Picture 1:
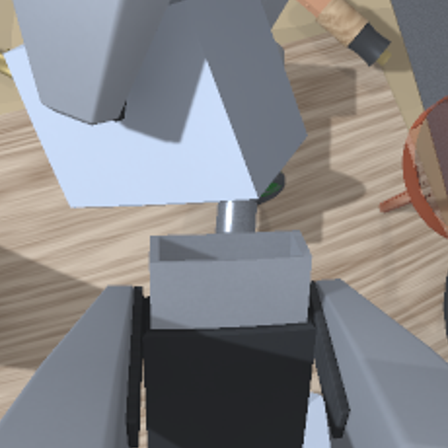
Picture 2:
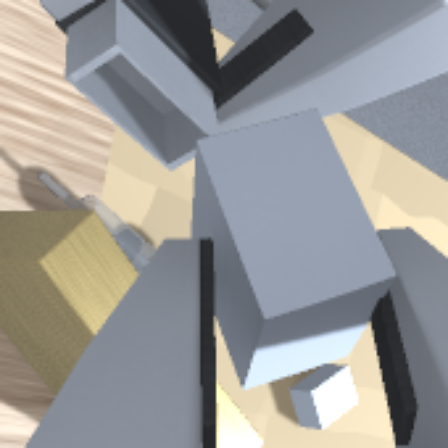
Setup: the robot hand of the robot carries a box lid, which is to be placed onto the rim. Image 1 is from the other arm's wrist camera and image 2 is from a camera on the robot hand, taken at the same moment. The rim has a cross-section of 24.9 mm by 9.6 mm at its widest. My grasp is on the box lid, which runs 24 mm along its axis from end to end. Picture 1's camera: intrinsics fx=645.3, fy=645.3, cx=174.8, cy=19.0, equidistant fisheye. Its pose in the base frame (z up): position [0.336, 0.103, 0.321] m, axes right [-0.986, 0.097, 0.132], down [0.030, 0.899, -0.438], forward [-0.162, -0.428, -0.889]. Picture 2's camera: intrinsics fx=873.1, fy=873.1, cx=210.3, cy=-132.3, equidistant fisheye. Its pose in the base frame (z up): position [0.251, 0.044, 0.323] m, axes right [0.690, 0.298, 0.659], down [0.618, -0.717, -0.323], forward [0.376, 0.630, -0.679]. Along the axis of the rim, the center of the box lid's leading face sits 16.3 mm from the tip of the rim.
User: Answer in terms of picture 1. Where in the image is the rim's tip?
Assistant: [228, 246]
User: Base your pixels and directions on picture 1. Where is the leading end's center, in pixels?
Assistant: [185, 176]
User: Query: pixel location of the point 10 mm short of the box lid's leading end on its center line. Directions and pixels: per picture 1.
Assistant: [158, 109]
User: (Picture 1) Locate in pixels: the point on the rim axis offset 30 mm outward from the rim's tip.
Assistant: [230, 60]
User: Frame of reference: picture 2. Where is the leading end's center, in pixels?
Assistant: [247, 182]
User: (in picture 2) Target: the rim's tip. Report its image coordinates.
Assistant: [145, 112]
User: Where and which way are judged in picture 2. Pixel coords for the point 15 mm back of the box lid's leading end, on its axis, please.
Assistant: [287, 279]
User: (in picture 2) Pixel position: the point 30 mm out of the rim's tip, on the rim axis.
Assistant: [157, 270]
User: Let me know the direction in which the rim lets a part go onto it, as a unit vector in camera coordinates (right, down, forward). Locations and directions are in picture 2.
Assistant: [-0.11, -0.43, 0.90]
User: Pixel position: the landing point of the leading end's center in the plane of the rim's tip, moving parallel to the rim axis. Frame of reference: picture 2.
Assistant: [232, 104]
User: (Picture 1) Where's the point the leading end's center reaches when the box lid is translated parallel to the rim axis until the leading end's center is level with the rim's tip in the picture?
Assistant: [185, 281]
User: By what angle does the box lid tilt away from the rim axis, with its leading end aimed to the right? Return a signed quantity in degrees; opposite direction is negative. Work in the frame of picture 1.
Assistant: 20
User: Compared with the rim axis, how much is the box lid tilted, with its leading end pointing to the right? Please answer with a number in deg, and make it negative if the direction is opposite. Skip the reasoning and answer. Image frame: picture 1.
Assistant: 20
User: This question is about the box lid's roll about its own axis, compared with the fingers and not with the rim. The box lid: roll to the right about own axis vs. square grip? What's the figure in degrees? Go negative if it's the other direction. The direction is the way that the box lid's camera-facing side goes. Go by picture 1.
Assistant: -4
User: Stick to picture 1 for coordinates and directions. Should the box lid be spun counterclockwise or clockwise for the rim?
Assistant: Counterclockwise
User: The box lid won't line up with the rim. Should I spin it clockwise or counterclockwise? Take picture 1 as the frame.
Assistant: Spin it 35° counterclockwise.
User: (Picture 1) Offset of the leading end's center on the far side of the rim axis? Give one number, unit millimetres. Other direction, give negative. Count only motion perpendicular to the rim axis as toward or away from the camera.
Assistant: -11.2
